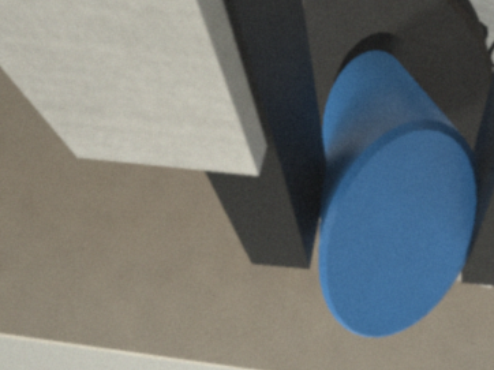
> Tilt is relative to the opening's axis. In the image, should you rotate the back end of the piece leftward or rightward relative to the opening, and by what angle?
Leftward, 7°
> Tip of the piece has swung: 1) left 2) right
1
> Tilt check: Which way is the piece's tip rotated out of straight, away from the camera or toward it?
The tip is rotated 13° away from the camera.
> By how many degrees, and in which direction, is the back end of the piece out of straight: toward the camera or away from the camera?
13°, toward the camera
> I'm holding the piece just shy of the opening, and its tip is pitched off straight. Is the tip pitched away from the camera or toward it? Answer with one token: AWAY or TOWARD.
AWAY
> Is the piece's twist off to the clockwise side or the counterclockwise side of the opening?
counterclockwise
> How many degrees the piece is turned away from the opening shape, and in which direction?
3° counterclockwise
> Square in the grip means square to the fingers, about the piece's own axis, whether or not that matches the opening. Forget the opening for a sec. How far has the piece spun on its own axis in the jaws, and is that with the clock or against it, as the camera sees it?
13 degrees with the clock
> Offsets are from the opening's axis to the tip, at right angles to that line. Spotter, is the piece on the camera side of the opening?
No
